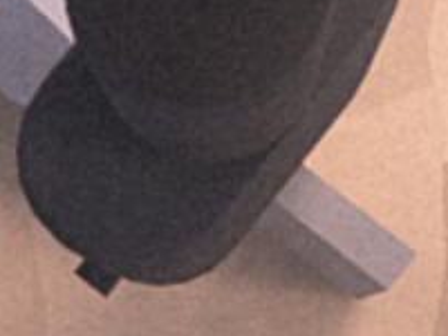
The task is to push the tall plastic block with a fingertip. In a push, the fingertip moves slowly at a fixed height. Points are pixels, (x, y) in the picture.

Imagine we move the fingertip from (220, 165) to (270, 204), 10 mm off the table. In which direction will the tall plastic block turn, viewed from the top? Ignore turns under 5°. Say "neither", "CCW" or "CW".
neither
